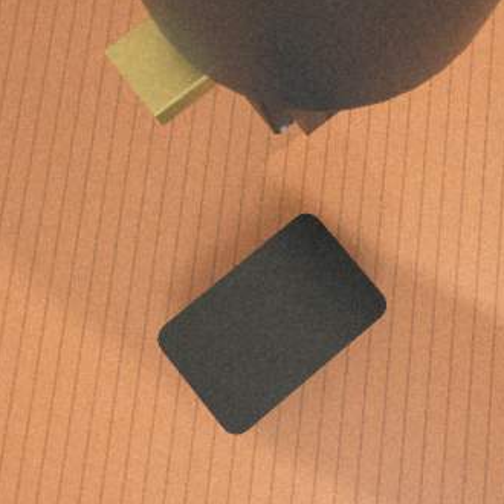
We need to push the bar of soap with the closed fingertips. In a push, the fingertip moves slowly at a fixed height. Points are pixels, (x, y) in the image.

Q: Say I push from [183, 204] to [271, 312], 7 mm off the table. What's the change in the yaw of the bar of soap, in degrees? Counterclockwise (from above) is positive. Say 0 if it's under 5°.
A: 0
